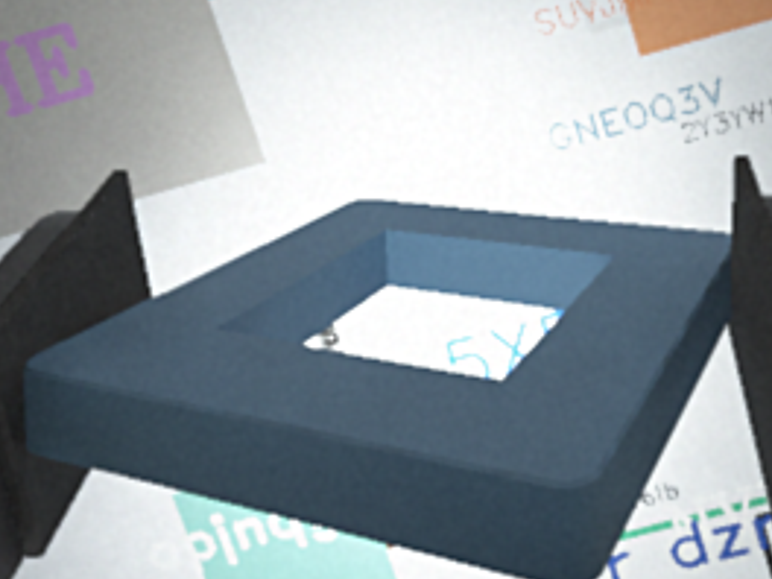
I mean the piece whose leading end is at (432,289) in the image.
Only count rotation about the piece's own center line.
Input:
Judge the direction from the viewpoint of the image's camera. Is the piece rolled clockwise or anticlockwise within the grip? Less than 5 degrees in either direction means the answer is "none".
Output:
clockwise
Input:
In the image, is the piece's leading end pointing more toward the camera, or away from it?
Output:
toward
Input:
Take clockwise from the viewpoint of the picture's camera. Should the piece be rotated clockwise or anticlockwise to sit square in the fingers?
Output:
anticlockwise
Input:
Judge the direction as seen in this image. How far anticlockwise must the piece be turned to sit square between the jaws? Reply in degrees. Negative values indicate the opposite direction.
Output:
21
